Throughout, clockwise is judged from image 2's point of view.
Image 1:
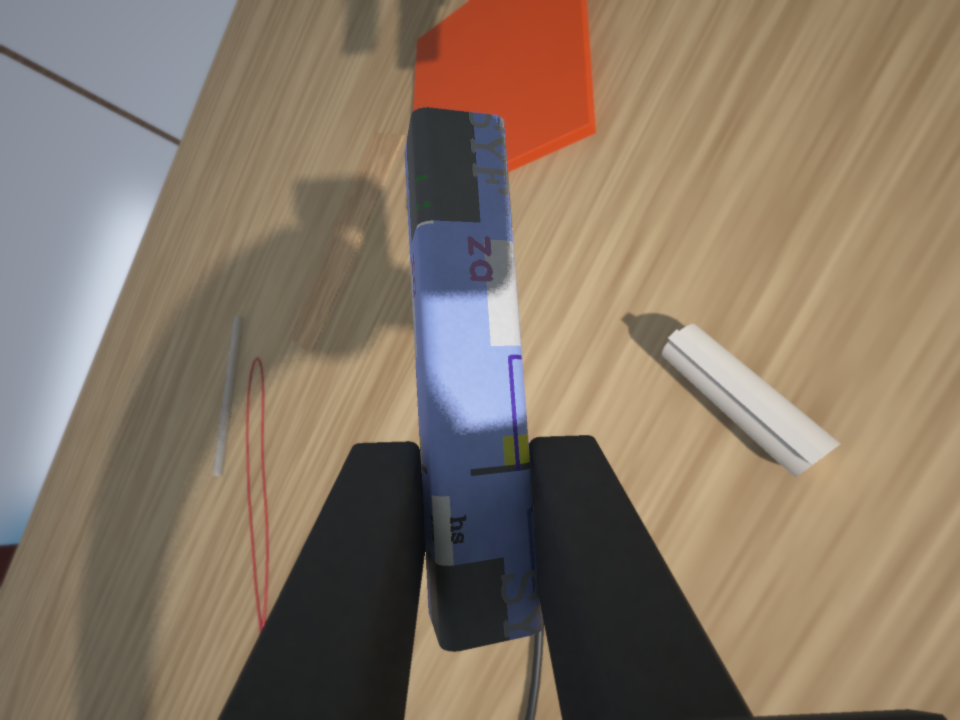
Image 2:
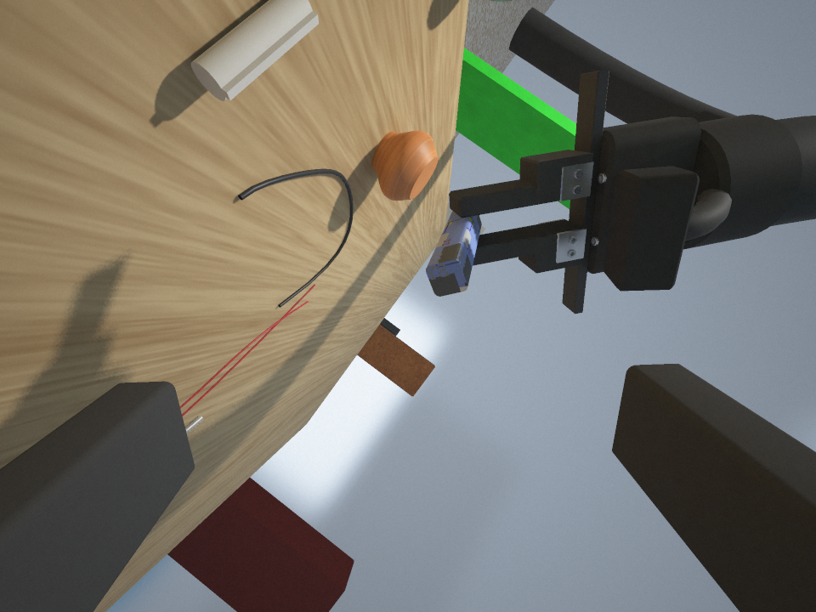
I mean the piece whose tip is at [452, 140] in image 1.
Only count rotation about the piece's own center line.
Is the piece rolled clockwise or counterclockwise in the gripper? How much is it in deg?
14° counterclockwise
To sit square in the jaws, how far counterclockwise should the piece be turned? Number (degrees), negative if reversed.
-14
